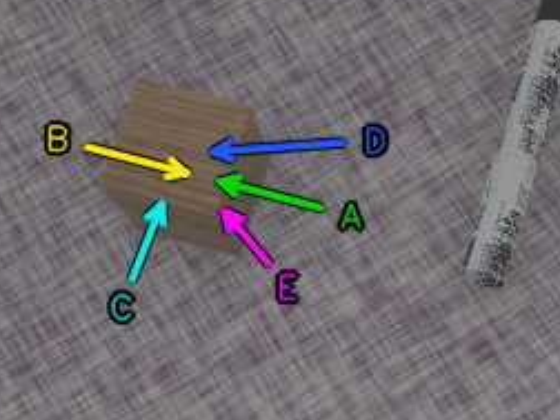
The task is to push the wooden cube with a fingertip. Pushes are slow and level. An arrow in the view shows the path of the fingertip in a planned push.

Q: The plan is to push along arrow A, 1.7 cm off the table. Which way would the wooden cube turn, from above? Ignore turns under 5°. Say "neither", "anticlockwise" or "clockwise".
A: neither
